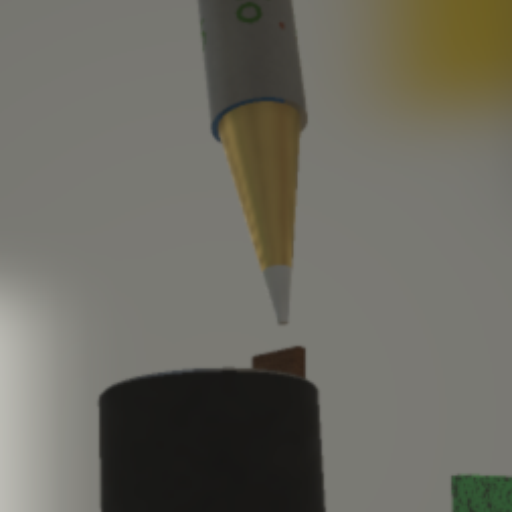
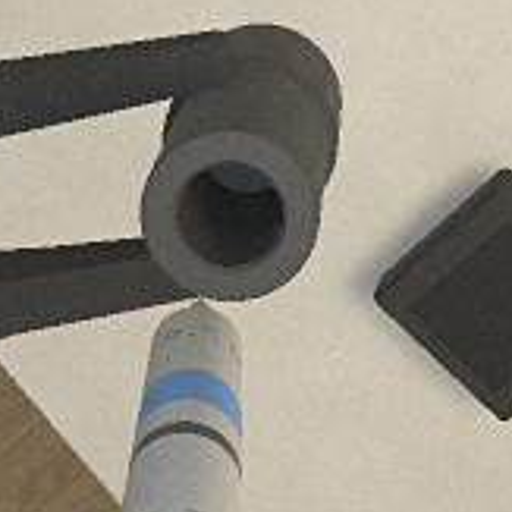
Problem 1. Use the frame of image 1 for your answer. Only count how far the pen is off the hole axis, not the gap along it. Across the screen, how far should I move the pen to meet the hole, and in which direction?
8.0 mm to the left
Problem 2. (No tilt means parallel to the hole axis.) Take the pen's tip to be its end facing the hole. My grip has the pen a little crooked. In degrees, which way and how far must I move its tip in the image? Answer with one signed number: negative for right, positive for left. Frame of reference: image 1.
3°
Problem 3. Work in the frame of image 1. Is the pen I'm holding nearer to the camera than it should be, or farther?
It's nearer than it should be.
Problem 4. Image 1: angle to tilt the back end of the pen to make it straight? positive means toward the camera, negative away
+6°
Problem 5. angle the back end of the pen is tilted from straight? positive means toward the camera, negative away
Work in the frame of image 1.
-6°
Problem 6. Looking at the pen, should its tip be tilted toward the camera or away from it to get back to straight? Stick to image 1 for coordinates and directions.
away
